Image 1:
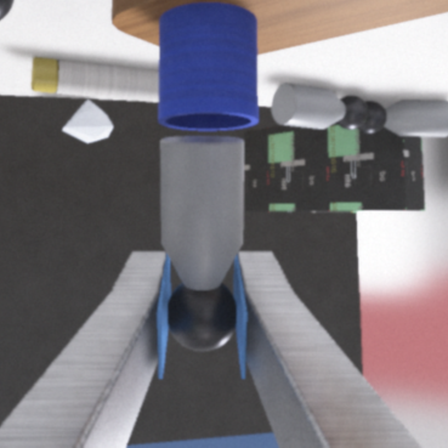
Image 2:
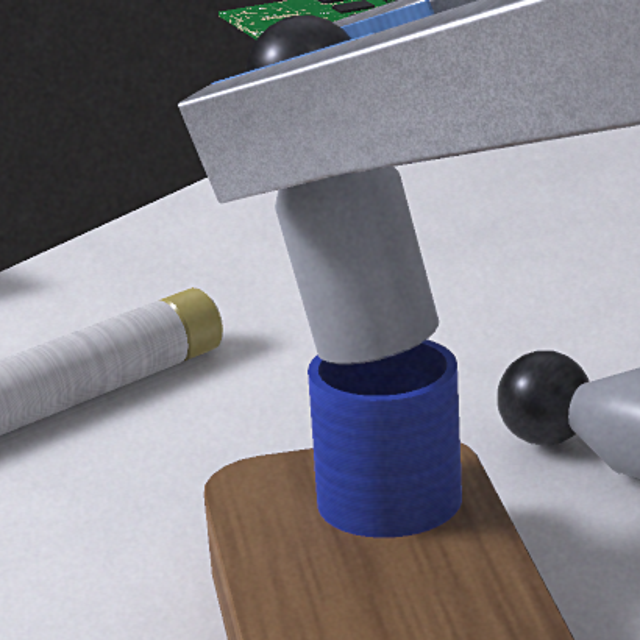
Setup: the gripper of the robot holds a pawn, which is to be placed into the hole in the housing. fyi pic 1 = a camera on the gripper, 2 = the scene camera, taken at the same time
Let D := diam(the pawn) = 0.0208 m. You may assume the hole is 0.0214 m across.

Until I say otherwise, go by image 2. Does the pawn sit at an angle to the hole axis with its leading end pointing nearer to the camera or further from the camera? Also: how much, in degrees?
6° nearer
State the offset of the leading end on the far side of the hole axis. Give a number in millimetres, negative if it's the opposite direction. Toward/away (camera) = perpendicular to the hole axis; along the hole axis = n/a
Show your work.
Image 2: leading end at (379, 339), hole at (382, 366)
Image 1: leading end at (202, 139), hole at (208, 122)
Let g be the gap along the axis, d the offset away from image 2's camera, and s the offset to the right in image 2
s ≈ -0.4 mm
In image 2 it looks 4.5 mm out along the axis: 0.9 g + 0.44 d = 4.5
In image 1 it looks -1.5 mm across the axis (right is positive): -0.89 d - 0.45 s = -1.5
Solving: g = 4.1 mm, d = 1.9 mm
Answer: 1.9
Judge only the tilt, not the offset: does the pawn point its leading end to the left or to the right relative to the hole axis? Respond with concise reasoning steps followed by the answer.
Leading end at (379, 339)
50 mm back along its center line: (297, 47)
If it were straight, that would be at (363, 45)
The difference has a component of 66.5 px to the left
At about 6.45 px/mm, that's 66.5 / 6.45 = 10.3 mm
Its back end leans asin(10.3 / 50) = 12° that way, so its leading end points to the right
Answer: Right
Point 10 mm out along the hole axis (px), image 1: (208, 162)
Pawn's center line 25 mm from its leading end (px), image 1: (202, 236)
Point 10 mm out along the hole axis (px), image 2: (379, 311)
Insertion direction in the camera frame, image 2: [0.03, 0.90, 0.44]
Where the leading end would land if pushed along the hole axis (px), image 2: (380, 361)
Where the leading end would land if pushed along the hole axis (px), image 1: (202, 122)
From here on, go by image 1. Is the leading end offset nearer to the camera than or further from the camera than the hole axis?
Further
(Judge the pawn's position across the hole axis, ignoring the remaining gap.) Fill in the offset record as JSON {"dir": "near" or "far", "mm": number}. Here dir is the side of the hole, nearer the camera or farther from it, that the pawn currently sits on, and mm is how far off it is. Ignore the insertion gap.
{"dir": "far", "mm": 1.2}
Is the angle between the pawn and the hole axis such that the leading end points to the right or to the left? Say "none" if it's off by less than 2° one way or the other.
none
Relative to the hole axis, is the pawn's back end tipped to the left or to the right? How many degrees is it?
0°
